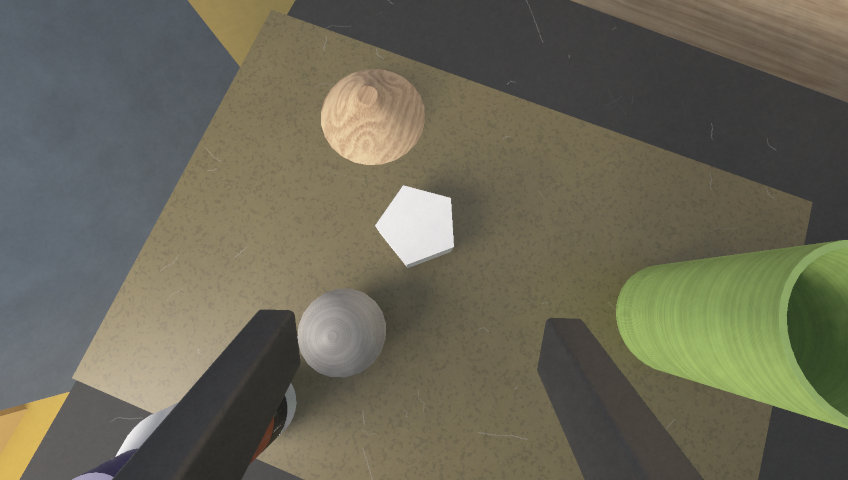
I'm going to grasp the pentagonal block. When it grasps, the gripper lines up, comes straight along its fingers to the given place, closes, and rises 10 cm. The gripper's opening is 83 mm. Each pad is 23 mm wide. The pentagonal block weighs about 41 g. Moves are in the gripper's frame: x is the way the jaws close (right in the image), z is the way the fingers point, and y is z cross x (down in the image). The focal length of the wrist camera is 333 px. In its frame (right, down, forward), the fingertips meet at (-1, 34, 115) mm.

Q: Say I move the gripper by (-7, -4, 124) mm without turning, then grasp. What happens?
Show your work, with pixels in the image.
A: Open fingertips: (353, 220) and (473, 223)
Their height above the table: 12 mm
Way in: clear.
The fingers overlap it by 21 mm from their tips.
Width at the pads: 50 mm
Once gripped, the pads press on it head-on.
Weight: about 41 g
Center of mass: (418, 227)
The pads can hold that.
Answer: It's held firmly, and lifts cleanly.

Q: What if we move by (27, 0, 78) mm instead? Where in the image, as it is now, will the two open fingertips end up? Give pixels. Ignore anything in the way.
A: (396, 252) and (542, 256)

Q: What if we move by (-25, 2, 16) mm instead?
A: (251, 313) and (463, 319)
